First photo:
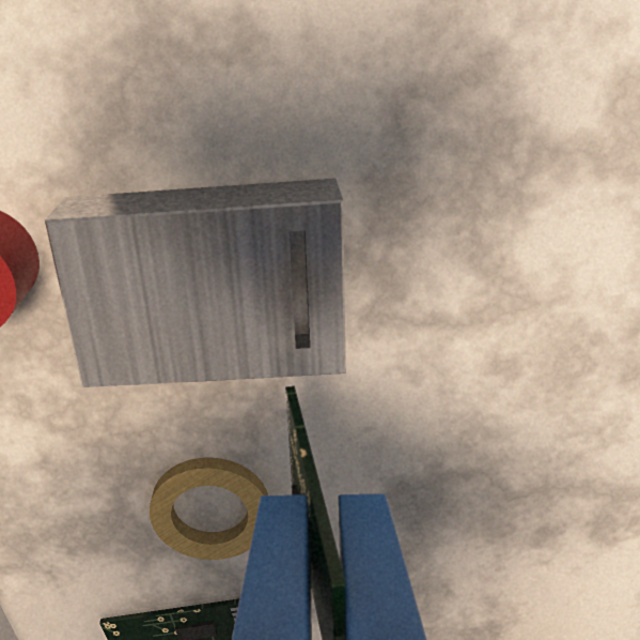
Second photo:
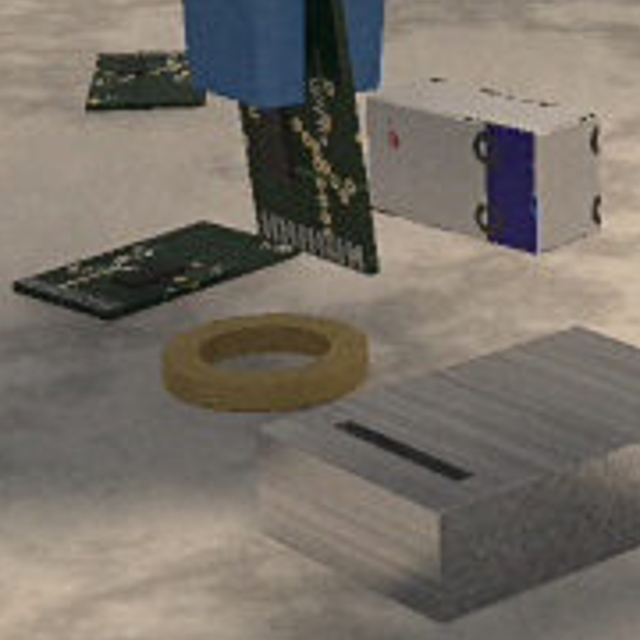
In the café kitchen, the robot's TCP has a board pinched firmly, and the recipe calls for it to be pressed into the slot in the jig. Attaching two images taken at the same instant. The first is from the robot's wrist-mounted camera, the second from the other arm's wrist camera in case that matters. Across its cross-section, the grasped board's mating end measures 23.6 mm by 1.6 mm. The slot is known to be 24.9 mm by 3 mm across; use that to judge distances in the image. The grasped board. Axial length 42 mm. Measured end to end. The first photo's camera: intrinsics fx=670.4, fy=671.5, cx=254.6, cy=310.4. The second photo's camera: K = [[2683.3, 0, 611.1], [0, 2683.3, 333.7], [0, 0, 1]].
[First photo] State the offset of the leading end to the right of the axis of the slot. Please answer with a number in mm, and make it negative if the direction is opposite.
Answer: -3.5

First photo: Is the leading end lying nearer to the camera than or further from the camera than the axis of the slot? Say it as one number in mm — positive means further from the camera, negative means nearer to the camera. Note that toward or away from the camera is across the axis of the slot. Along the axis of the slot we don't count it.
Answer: 19.7

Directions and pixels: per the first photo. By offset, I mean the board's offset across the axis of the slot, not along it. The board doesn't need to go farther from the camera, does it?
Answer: No, it doesn't.

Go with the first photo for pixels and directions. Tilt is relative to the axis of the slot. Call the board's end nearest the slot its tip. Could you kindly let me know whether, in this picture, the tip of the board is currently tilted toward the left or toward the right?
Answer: The tip is tilted toward the left.

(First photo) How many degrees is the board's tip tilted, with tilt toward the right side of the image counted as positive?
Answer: -6°

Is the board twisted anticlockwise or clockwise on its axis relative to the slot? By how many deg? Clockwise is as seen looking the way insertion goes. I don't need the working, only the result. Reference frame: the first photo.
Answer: 0°
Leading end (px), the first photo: [293, 440]
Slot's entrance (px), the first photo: [300, 292]
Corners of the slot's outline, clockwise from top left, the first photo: [289, 231], [305, 230], [310, 348], [295, 348]
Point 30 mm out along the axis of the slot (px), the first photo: [309, 375]
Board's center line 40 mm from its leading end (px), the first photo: [337, 637]
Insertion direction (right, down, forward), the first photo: [0.01, -0.45, 0.89]
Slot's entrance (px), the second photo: [401, 450]
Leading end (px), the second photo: [318, 254]
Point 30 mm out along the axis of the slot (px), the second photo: [392, 218]
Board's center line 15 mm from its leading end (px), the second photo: [301, 144]
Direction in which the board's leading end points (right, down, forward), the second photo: [0.09, 0.91, 0.40]
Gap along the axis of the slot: 20.0 mm
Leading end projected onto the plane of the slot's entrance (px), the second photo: [325, 401]
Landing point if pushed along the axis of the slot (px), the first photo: [289, 380]
